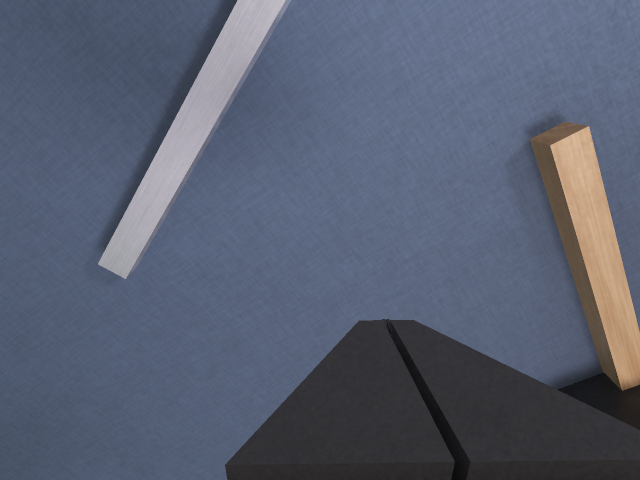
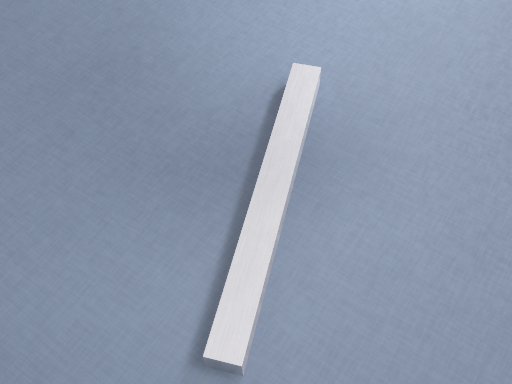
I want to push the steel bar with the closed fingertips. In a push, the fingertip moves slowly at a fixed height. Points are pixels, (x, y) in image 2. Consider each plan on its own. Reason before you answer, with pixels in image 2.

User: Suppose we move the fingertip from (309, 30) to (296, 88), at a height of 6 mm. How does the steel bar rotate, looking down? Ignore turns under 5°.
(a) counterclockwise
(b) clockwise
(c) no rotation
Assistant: Center of mass: (271, 195)
The line of the push goes through the center of mass.
That leaves almost no lever to turn it.
Answer: c

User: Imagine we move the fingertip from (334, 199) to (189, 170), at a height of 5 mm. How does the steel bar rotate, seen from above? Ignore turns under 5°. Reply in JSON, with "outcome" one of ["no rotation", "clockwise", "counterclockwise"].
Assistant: Center of mass: (271, 195)
Looking along the push, its line passes 8 mm right of the center of mass.
Pushing on the right turns it counterclockwise.
Answer: {"outcome": "counterclockwise"}

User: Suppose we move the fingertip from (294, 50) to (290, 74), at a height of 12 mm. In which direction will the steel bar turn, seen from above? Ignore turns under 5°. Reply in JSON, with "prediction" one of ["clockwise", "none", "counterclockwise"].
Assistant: Center of mass: (271, 195)
The line of the push goes through the center of mass.
That leaves almost no lever to turn it.
Answer: {"prediction": "none"}
